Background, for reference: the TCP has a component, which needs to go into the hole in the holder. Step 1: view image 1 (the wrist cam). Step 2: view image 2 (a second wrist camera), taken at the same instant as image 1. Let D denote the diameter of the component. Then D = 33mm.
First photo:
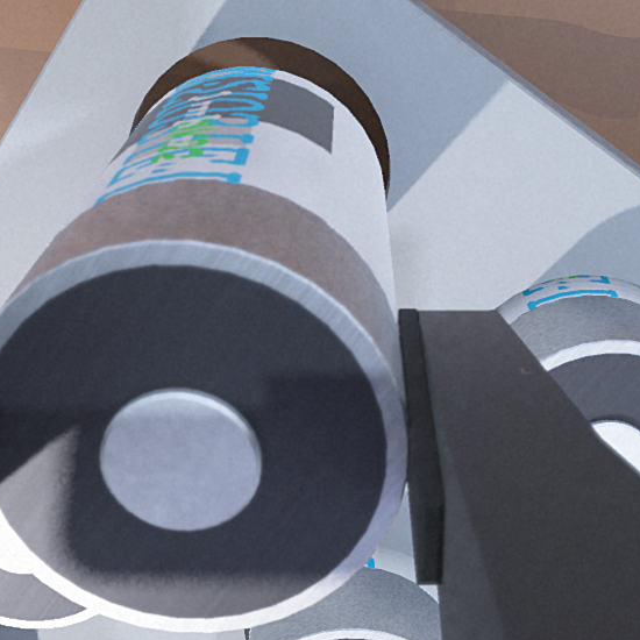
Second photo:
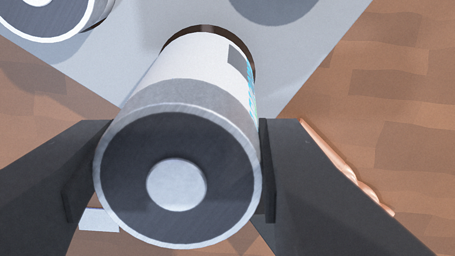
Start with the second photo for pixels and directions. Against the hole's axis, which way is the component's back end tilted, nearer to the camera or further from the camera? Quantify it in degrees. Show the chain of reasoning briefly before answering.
If it were straight, the component would be seen about 19° from end-on
It's seen about 19° from end-on
Its back end leans 19 - 19 = 0°
=> 0°

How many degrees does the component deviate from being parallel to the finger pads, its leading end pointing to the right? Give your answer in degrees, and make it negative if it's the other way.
0

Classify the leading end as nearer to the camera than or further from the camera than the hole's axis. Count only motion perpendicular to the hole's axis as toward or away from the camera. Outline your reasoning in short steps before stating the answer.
The second photo: leading end at (203, 82), hole at (205, 75)
The first photo: leading end at (251, 200), hole at (258, 172)
Let g be the gap along the axis, d the offset away from the second photo's camera, and s the offset to the right in the second photo
s ≈ -0.2 mm
In the second photo it looks 2.5 mm out along the axis: 0.31 g + 0.95 d = 2.5
In the first photo it looks 3.5 mm out along the axis: 0.29 g - 0.96 d + 0.03 s = 3.5
Solving: g = 10.0 mm, d = -0.6 mm
=> Nearer

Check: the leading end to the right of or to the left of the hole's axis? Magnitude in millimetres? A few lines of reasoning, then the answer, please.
Leading end at (203, 82), hole at (205, 75)
Gap along the axis ≈ 10.1 mm
Pushed straight in, it lands at (205, 73)
Its miss has a component of 0.5 px to the left
Scale that way ≈ 2.86 px/mm
Offset = 0.5 / 2.86 = 0.2 mm
=> Left, 0.2 mm
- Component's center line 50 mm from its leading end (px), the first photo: (201, 386)
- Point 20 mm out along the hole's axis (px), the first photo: (244, 221)
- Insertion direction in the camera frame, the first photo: [0.03, -0.42, 0.91]
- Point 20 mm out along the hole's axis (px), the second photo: (200, 94)
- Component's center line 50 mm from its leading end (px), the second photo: (184, 155)
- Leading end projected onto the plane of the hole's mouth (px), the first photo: (258, 177)
